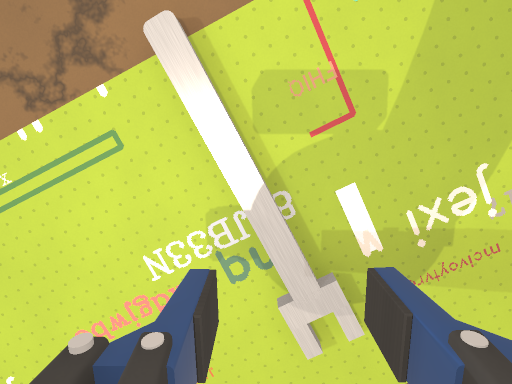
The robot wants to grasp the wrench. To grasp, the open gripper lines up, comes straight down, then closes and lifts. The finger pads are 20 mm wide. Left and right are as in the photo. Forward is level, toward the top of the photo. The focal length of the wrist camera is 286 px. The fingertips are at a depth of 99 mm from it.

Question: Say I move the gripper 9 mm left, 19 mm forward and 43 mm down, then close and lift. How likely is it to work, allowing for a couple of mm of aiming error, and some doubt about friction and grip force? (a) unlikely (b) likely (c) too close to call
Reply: c

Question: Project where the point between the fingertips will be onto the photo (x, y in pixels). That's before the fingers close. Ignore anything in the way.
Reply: (264, 209)

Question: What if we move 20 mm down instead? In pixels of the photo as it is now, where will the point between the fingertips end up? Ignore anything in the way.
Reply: (286, 268)

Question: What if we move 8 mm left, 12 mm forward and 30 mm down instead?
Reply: (266, 233)

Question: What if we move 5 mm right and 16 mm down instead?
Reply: (298, 274)
